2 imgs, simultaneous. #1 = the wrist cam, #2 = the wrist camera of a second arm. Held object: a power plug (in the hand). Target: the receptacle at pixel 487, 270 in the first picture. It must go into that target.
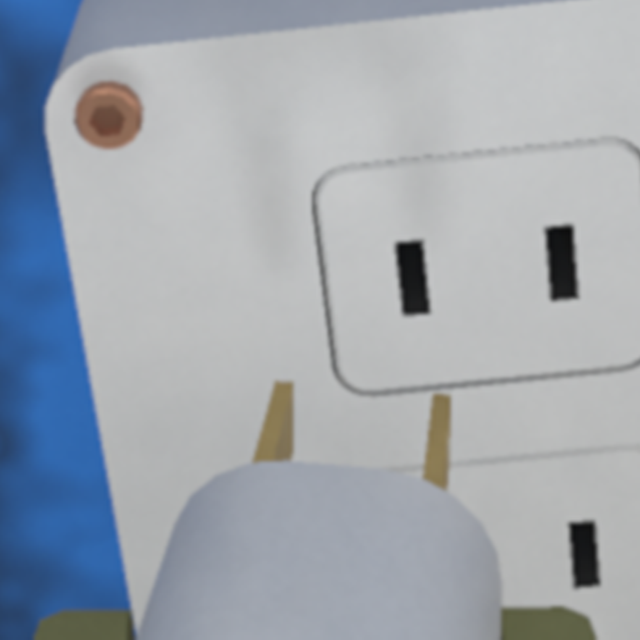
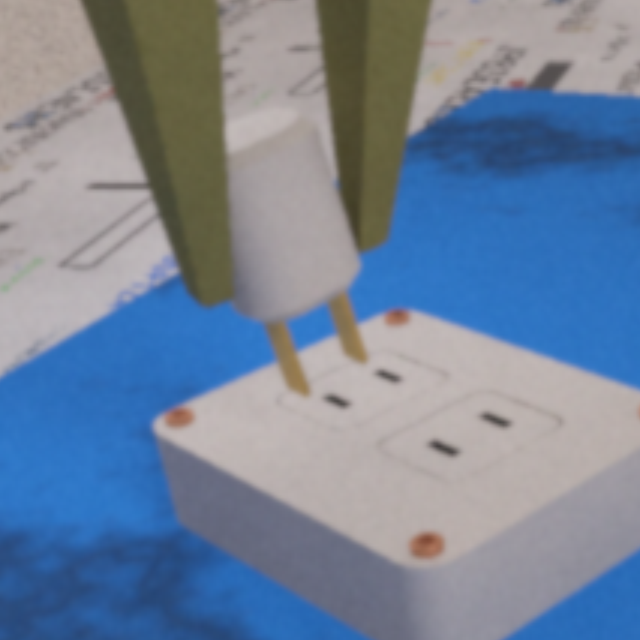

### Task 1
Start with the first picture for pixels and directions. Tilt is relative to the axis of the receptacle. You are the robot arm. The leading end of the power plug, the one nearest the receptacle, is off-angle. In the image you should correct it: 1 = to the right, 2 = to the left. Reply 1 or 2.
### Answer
2
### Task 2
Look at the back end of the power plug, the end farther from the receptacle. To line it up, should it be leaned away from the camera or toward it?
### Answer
Away
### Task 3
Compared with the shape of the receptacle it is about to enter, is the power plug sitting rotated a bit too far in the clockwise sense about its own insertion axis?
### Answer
Yes
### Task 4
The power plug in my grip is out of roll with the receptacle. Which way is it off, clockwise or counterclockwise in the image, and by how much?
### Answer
Clockwise, by 6°.
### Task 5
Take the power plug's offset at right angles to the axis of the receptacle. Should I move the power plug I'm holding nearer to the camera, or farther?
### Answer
I should move it nearer.
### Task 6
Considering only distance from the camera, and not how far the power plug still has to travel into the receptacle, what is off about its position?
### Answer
It is too far from the camera
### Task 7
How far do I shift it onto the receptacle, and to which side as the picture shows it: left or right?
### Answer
11.7 mm to the right
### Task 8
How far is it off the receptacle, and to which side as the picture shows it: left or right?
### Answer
11.7 mm to the left
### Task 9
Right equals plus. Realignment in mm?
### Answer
11.7 mm
